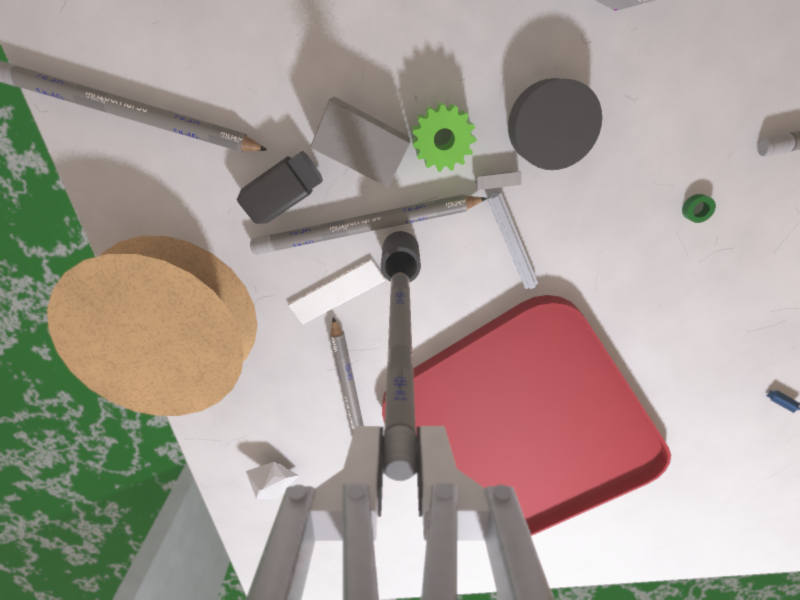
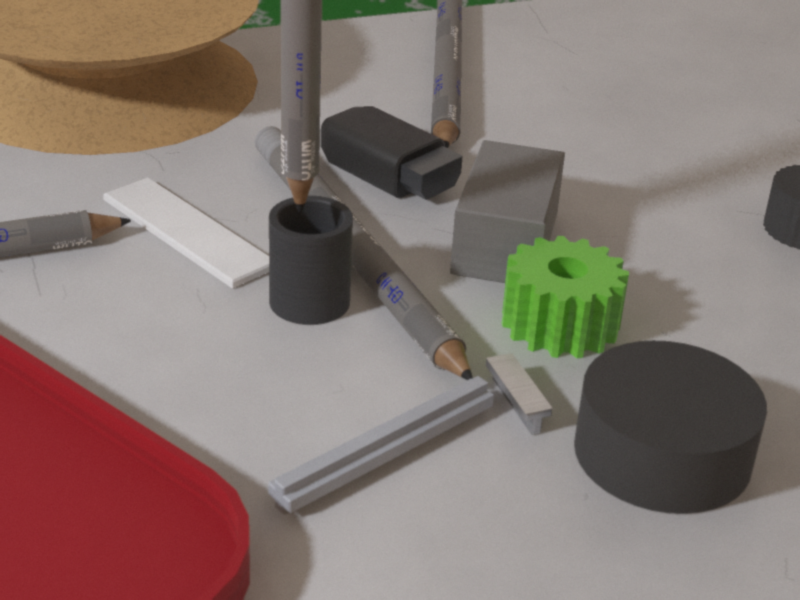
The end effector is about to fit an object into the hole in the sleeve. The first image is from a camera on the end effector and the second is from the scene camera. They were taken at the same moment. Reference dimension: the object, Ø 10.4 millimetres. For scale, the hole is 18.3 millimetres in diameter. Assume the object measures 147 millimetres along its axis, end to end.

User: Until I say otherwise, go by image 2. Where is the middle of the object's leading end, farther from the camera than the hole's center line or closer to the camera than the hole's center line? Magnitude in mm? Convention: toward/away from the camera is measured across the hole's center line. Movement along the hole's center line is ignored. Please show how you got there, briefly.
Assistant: Image 2: leading end at [300, 211], hole at [310, 216]
Image 1: leading end at [400, 272], hole at [400, 266]
Let g be the gap along the axis, d the offset away from image 2's camera, and s the offset to the right in image 2
s ≈ -3.0 mm
In image 2 it looks 1.4 mm out along the axis: 0.86 g + 0.51 d = 1.4
In image 1 it looks -0.4 mm across the axis (right is positive): -0.98 d + 0.2 s = -0.4
Solving: g = 1.7 mm, d = -0.2 mm
Answer: 0.2 mm closer
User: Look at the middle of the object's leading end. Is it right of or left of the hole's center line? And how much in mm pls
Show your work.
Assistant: Leading end at [300, 211], hole at [310, 216]
Gap along the axis ≈ 1.8 mm
Pushed straight in, it lands at [300, 216]
Its miss has a component of 10.9 px left
Scale that way ≈ 3.6 px/mm
Offset = 10.9 / 3.6 = 3.0 mm
Answer: 3.0 mm left
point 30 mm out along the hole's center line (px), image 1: [400, 288]
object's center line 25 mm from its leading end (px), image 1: [400, 291]
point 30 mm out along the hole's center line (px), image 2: [312, 119]
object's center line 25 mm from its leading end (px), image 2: [300, 130]
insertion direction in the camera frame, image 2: [-0.05, 0.83, 0.56]
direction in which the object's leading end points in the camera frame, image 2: [-0.04, 0.83, 0.56]
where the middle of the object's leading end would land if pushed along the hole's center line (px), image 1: [400, 271]
